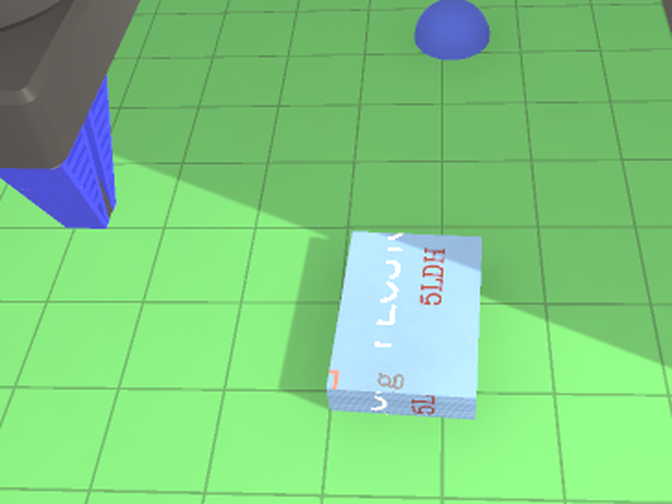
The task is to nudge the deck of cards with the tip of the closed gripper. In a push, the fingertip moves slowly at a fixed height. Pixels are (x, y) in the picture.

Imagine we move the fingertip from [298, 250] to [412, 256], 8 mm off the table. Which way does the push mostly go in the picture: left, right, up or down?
right

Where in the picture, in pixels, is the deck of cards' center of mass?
[409, 319]

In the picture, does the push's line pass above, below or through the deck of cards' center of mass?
Above it

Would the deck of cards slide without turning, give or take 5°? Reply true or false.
false
